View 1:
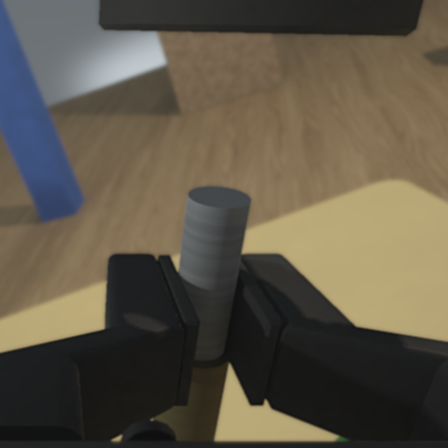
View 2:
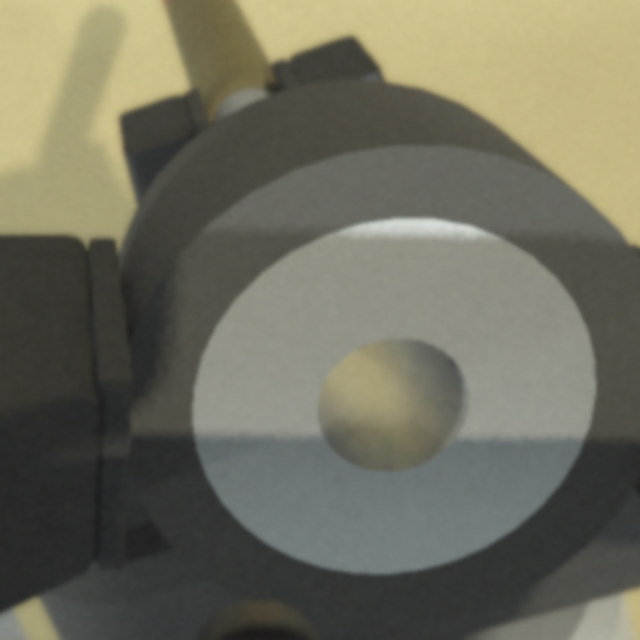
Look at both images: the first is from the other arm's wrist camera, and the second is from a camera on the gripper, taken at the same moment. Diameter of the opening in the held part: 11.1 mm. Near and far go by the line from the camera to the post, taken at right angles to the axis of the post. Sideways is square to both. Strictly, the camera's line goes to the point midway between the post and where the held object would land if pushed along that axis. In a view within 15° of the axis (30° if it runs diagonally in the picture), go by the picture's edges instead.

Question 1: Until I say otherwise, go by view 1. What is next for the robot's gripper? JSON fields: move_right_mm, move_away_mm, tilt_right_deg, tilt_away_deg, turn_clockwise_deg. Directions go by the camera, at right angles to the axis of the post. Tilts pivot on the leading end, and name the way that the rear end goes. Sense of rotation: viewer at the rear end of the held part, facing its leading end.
{"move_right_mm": 0.0, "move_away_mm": -2.8, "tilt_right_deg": 1, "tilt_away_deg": -5, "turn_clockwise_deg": 0}

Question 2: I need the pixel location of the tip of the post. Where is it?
(219, 196)

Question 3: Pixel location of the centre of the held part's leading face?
(244, 33)

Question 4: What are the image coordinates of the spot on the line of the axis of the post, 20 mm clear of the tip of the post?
(240, 57)

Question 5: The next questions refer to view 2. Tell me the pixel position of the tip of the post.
(288, 215)

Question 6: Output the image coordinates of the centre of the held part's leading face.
(337, 297)

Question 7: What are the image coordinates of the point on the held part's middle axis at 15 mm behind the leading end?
(378, 378)

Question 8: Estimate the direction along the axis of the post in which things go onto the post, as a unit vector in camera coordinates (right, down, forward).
[-0.01, -0.42, 0.91]

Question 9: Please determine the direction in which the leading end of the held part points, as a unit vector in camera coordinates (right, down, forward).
[0.01, -0.34, 0.94]

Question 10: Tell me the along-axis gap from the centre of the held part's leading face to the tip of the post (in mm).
22.8 mm

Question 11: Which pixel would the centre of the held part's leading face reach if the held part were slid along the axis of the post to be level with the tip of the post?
(290, 191)

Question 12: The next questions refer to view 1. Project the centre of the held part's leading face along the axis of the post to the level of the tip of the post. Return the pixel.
(220, 190)
